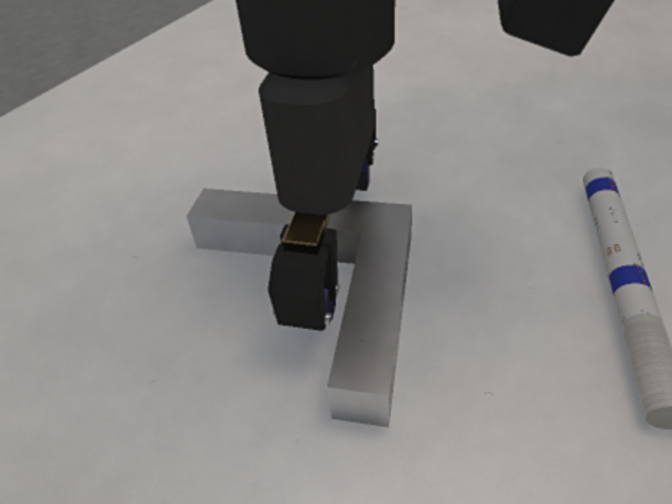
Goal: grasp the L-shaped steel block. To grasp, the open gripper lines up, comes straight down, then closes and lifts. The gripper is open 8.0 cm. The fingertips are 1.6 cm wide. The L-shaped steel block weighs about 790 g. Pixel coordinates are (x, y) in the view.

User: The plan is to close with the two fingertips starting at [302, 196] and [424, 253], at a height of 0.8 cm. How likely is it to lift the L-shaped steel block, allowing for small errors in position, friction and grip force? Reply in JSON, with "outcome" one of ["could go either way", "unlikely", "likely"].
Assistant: {"outcome": "unlikely"}
